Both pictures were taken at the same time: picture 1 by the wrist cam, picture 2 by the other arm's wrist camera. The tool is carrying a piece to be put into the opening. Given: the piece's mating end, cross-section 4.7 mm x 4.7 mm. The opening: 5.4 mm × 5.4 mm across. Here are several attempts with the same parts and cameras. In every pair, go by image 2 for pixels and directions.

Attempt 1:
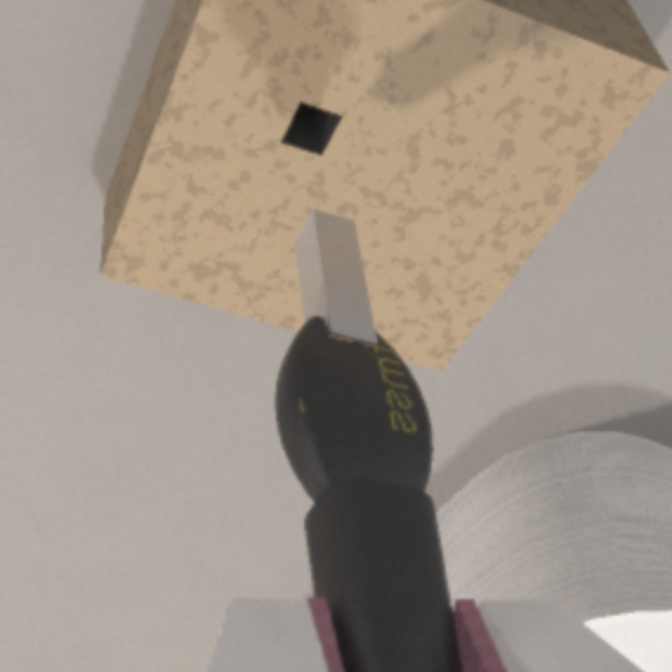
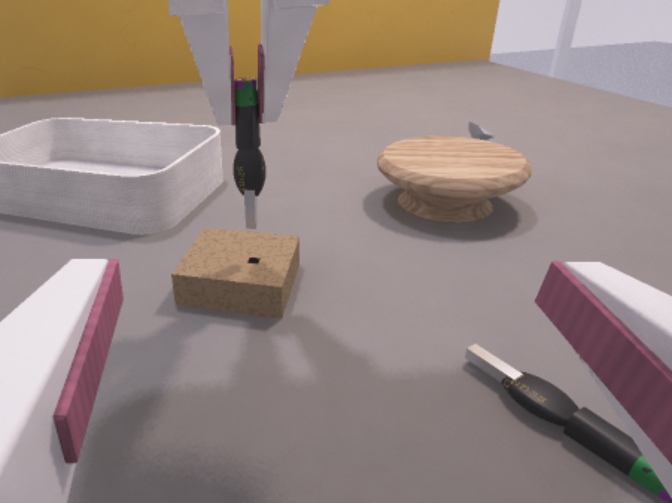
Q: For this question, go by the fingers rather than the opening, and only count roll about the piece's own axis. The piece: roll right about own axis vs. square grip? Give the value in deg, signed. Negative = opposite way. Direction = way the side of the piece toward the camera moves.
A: -17

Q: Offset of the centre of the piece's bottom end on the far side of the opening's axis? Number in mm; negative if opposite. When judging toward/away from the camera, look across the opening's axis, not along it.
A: 1.6

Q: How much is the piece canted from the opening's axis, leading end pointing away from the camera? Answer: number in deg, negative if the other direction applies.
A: -1
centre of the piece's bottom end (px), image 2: (252, 226)
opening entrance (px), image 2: (253, 260)

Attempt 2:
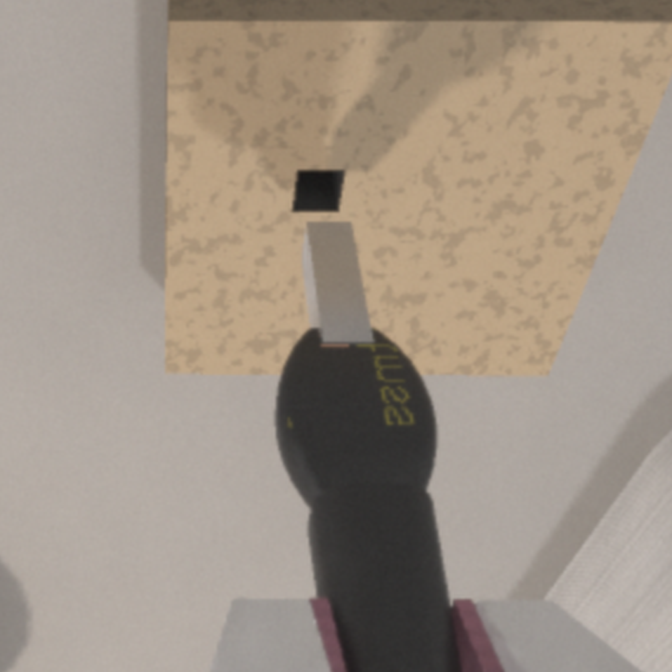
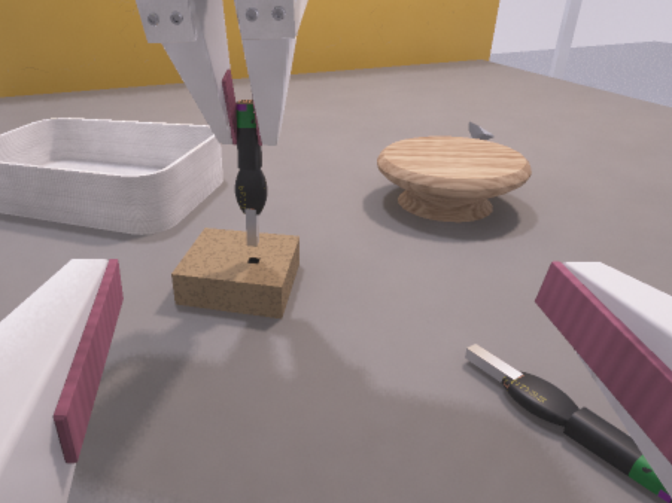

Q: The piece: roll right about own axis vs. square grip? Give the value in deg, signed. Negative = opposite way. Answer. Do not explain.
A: 0

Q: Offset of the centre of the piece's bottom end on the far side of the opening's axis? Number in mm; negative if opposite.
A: 0.0

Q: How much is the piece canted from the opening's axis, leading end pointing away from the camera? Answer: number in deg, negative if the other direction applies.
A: 0
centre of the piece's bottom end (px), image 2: (253, 244)
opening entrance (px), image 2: (253, 260)

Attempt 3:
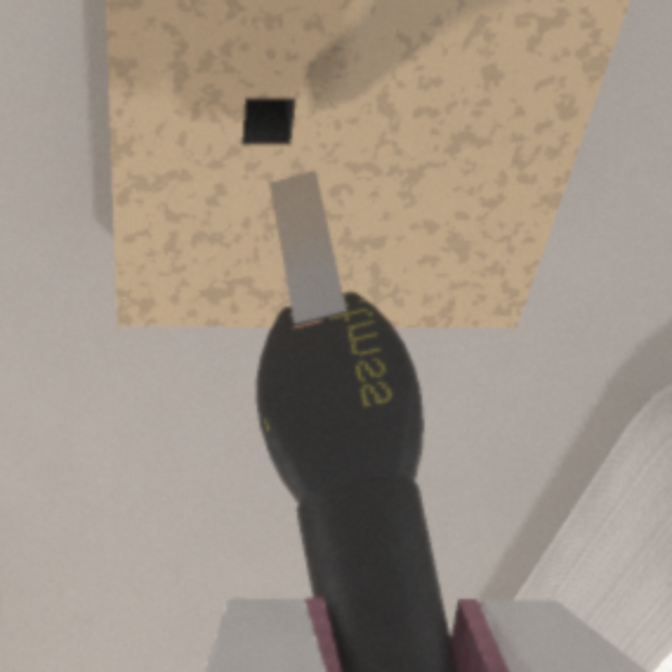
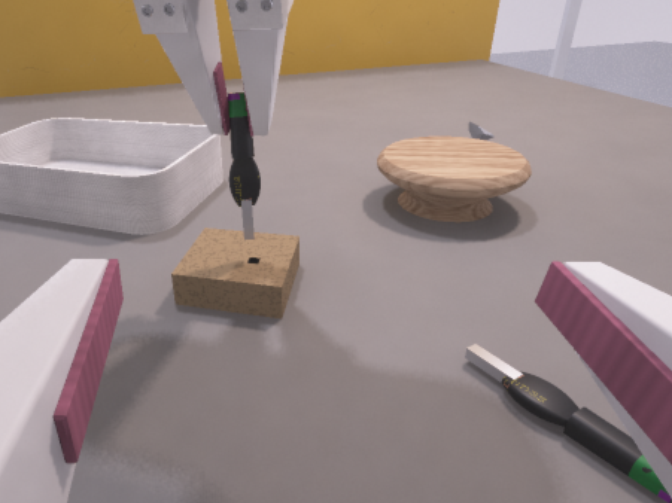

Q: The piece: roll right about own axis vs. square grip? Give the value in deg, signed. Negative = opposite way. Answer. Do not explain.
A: 17

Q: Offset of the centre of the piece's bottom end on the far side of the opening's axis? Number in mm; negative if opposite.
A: 2.2

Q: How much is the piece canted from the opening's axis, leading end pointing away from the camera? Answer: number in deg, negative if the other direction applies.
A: -9
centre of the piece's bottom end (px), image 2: (249, 238)
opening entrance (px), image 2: (253, 260)

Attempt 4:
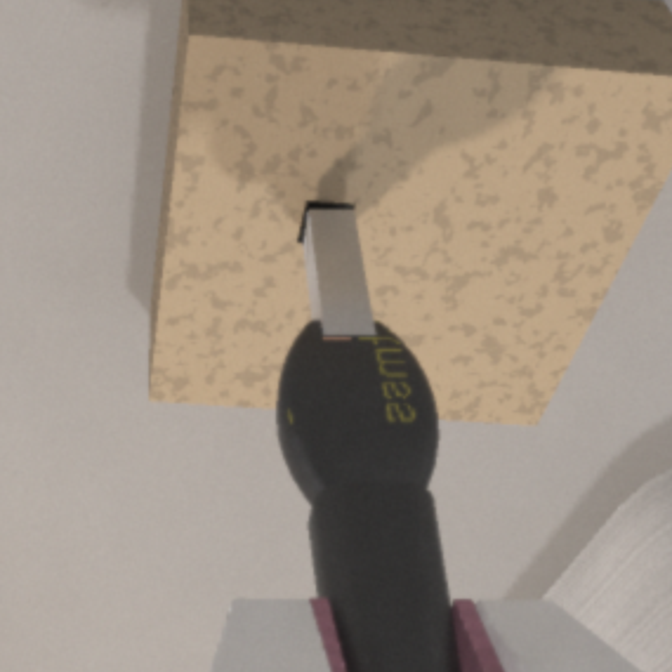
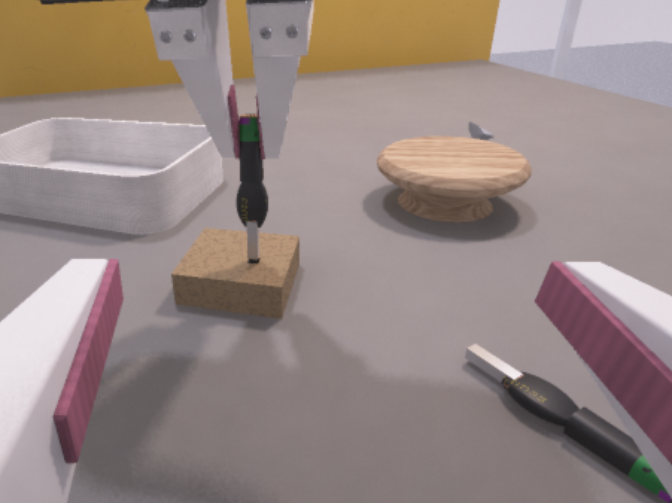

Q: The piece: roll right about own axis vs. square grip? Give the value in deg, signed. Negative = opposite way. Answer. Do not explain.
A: 0

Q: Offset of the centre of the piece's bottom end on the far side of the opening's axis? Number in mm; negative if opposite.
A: -1.4

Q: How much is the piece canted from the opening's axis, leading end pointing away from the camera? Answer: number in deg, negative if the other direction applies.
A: -3
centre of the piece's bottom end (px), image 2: (253, 257)
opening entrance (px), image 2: (253, 260)

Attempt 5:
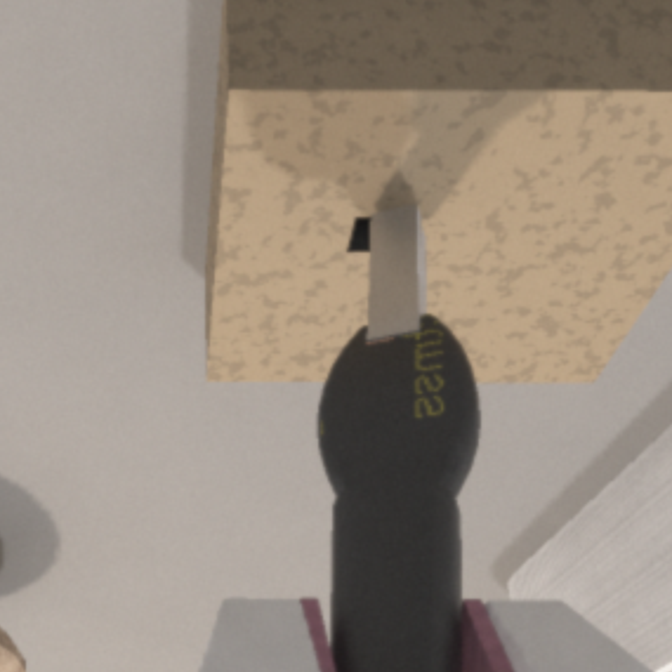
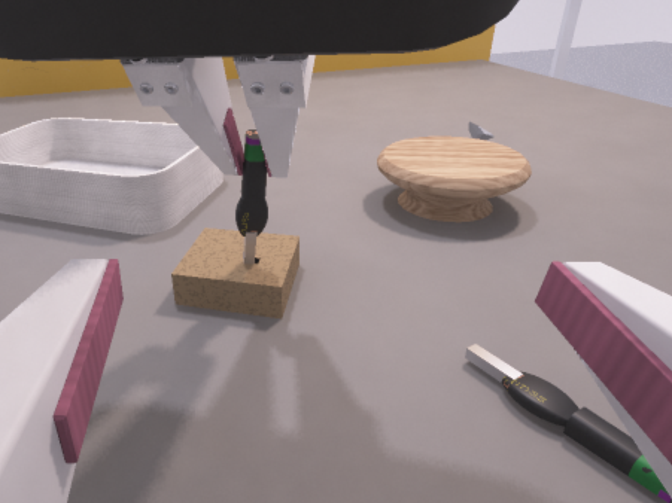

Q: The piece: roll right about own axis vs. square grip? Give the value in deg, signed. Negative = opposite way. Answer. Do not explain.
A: 22

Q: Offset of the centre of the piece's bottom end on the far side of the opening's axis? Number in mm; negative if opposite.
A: -2.3

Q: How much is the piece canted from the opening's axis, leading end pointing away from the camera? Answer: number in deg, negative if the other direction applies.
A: 11
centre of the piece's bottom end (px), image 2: (248, 260)
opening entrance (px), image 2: (253, 260)
